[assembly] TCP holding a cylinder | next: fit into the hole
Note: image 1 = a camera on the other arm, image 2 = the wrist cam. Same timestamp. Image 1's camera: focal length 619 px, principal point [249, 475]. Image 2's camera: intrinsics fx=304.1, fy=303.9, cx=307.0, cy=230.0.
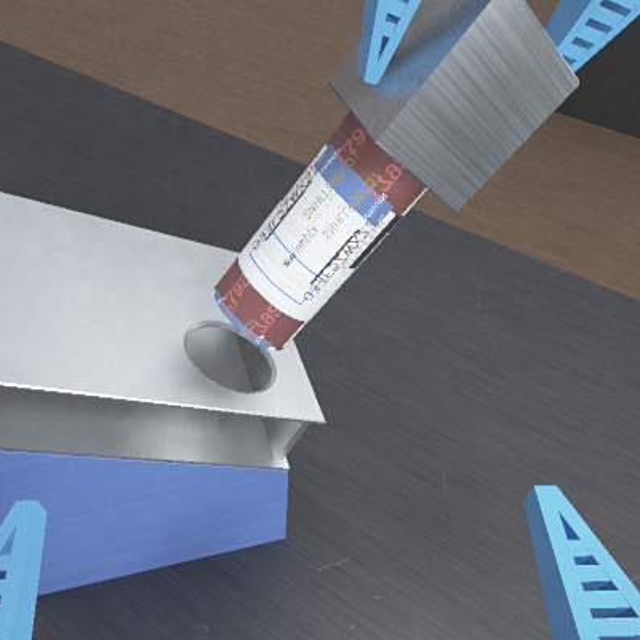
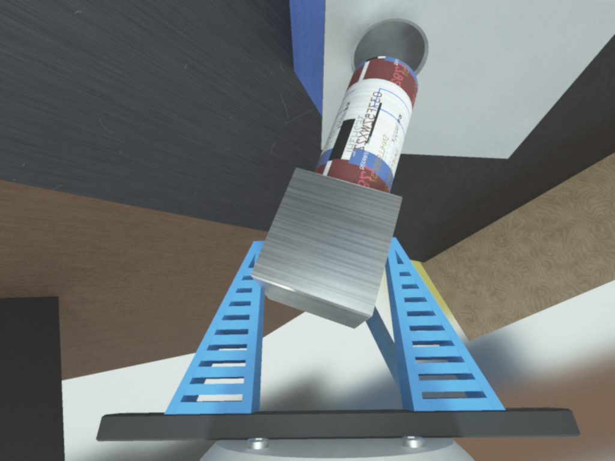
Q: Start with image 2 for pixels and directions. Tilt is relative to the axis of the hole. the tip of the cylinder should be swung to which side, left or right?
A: left

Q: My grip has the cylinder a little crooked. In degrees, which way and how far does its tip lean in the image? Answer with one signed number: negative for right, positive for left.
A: -15°

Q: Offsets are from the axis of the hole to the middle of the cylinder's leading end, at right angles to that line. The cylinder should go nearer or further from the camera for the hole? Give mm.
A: Nearer, 4 mm.

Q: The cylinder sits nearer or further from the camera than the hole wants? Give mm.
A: Further, 4 mm.
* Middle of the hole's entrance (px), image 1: [231, 355]
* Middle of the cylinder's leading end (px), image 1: [250, 316]
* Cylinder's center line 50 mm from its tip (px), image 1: [359, 186]
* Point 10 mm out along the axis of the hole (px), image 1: [243, 333]
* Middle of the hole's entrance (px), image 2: [388, 58]
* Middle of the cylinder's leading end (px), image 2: [383, 87]
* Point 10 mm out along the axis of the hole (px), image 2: [389, 73]
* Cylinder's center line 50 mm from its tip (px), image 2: [352, 179]
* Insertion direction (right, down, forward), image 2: [0.08, -0.89, 0.45]
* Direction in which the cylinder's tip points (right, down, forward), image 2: [0.33, -0.87, 0.36]
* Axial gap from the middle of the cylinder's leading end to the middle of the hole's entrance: 14 mm
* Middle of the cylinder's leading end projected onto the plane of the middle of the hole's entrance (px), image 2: [382, 67]
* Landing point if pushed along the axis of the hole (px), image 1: [233, 347]
